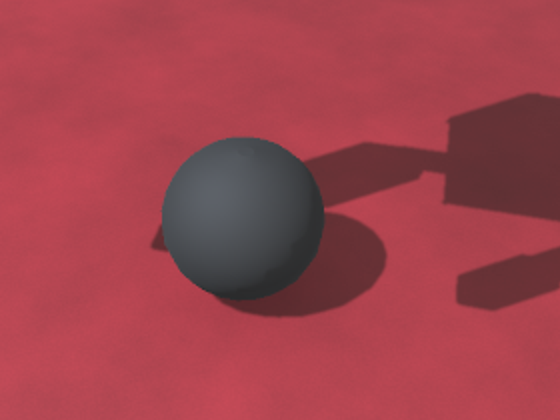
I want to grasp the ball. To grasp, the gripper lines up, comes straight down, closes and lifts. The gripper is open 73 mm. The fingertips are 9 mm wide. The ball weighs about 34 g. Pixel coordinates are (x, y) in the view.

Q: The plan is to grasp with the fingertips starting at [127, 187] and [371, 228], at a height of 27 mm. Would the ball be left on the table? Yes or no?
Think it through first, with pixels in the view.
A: Way in: clear.
The fingers overlap it by 20 mm from their tips.
Width at the pads: 45 mm
Once gripped, the pads press on it about 10° from head-on.
Weight: about 34 g
Center of mass: [242, 218], 1 mm horizontally from the middle of where it's gripped
The pads can hold that.
Answer: No
